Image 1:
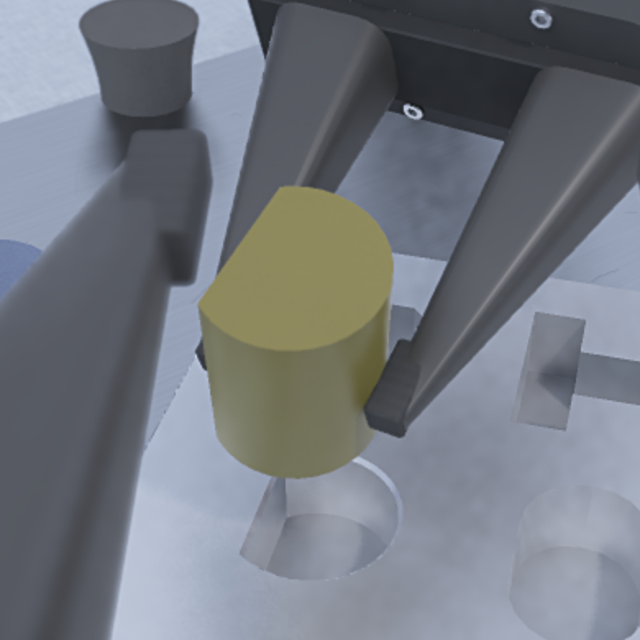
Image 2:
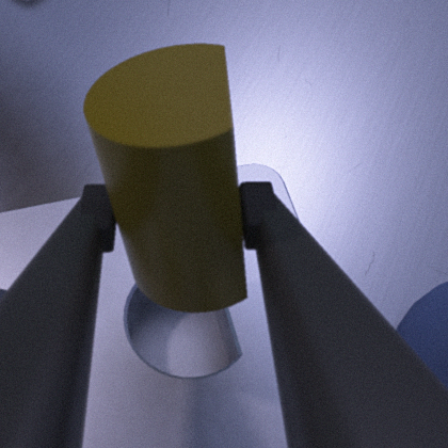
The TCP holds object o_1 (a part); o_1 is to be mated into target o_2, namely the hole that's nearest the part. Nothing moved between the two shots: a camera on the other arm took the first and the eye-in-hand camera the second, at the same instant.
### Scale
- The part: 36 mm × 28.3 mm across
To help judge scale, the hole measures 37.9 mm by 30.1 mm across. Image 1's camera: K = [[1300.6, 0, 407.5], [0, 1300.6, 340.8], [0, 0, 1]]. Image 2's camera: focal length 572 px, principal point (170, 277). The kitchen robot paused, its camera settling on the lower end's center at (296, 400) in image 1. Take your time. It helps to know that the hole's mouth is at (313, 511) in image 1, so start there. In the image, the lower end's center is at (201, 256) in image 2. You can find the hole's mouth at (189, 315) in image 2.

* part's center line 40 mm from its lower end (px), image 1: (292, 286)
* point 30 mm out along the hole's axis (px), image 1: (312, 411)
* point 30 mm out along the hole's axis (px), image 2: (191, 269)
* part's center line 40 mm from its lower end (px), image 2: (179, 118)
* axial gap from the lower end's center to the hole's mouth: 33 mm
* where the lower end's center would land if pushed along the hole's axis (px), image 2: (197, 309)
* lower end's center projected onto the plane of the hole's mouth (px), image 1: (299, 512)
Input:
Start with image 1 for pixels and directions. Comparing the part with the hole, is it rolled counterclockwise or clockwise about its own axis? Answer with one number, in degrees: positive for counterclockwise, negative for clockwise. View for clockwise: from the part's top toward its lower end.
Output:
-12
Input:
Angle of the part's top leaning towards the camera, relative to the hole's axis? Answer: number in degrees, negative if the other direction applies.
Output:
17
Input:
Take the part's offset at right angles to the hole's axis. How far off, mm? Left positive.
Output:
3 mm
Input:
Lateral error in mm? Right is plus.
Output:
-3 mm
